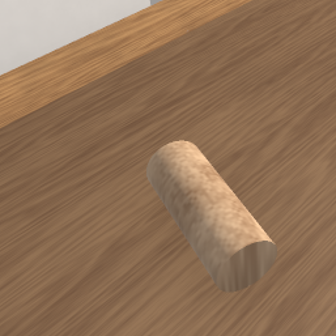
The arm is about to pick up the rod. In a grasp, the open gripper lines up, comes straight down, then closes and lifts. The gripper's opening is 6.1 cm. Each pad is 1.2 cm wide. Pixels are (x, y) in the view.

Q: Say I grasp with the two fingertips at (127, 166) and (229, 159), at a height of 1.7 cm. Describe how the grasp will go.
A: A finger catches its edge, and pushes it aside.
